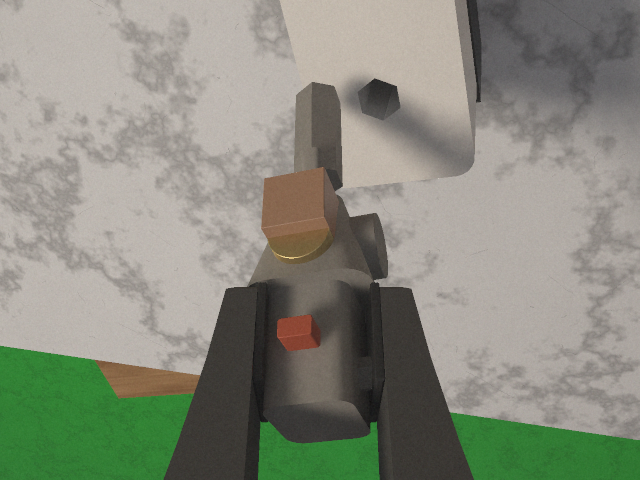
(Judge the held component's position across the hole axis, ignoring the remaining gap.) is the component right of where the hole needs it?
no
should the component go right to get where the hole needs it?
yes
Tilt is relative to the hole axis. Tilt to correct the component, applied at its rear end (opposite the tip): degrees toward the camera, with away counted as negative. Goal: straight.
15°
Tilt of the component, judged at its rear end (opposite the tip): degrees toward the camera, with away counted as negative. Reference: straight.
-15°
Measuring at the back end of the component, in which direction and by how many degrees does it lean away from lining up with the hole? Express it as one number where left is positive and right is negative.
-16°
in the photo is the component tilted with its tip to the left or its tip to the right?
left
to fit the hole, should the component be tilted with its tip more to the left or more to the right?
right
